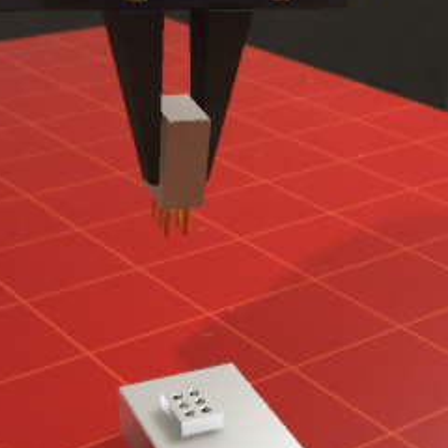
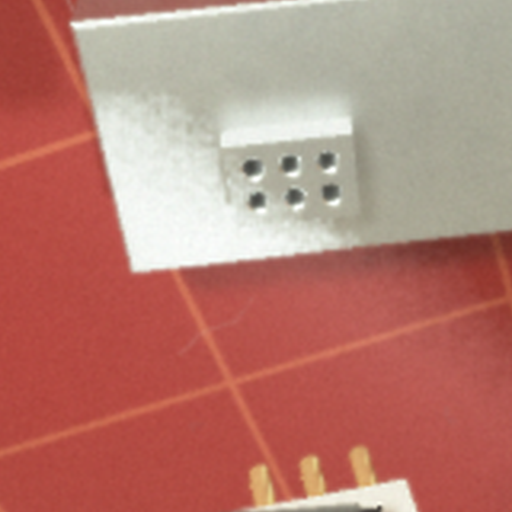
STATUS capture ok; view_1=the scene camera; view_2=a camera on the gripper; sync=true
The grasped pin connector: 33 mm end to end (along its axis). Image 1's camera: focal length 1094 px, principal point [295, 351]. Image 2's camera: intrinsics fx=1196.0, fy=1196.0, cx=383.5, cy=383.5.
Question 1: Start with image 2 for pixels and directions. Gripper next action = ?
Swing the grasped pin connector's back end 6° left and 5° away from the camera, pivoting on its tip. Shift the grasped pin connector 3.9 mm toward the camera. Then push it straight in.

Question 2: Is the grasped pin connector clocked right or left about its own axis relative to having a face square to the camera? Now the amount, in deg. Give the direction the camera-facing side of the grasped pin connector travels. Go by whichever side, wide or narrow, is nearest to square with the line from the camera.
Right, 4°
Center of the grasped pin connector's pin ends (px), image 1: [170, 225]
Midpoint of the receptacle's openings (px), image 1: [191, 402]
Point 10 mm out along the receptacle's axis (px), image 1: [190, 373]
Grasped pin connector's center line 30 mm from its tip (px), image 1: [177, 118]
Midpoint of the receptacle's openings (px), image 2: [292, 182]
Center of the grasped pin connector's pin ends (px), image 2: [312, 483]
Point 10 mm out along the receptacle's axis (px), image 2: [294, 219]
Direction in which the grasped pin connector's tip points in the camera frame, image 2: [-0.20, -0.54, 0.82]
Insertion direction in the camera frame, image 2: [-0.09, -0.61, 0.78]
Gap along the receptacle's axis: 56.3 mm
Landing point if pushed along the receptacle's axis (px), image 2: [295, 207]
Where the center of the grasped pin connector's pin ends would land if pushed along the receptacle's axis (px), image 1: [178, 405]
